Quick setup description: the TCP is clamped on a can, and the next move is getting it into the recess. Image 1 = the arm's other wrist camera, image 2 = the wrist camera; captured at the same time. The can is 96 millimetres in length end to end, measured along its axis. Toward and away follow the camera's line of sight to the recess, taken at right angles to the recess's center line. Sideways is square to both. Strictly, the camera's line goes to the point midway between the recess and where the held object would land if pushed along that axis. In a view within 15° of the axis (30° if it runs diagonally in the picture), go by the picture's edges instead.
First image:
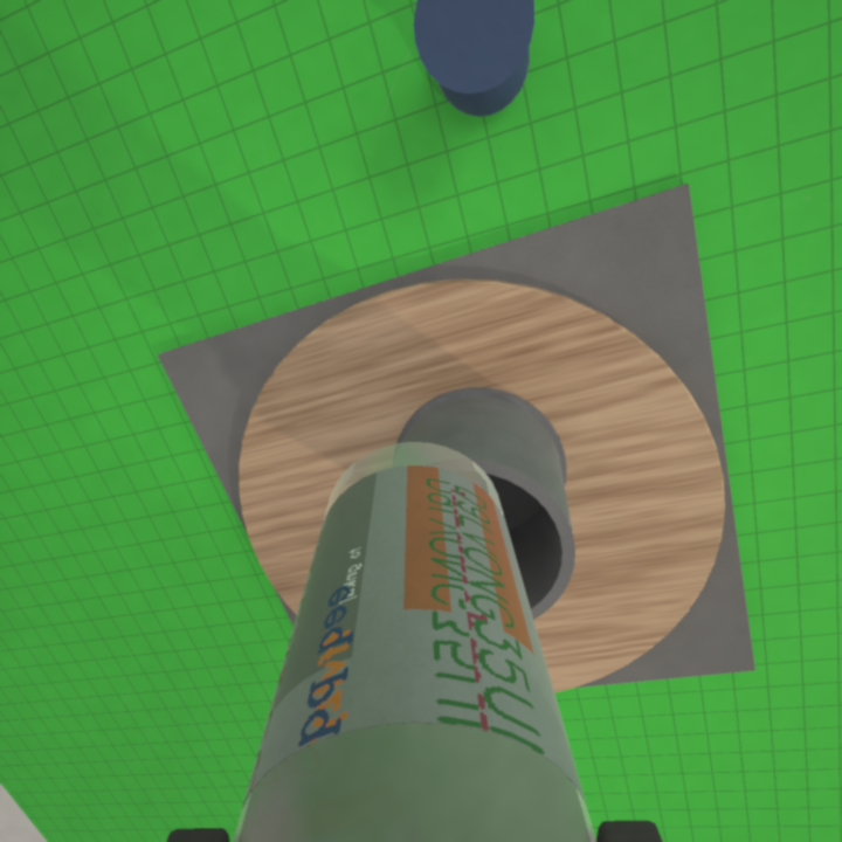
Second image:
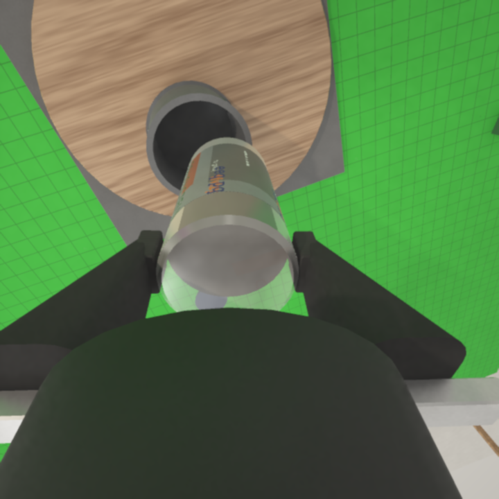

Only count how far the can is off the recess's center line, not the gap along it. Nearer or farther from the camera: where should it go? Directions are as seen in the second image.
nearer
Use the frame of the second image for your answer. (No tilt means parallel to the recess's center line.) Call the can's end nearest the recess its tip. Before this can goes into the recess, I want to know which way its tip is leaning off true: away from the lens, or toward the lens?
Away from the lens
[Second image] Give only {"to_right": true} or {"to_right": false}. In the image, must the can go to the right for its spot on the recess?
{"to_right": false}
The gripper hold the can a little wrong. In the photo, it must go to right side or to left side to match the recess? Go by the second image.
Left side
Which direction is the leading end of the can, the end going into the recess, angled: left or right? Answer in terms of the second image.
right
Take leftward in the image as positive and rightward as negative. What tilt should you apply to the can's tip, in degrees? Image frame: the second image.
9°
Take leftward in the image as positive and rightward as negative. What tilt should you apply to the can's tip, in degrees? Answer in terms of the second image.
9°
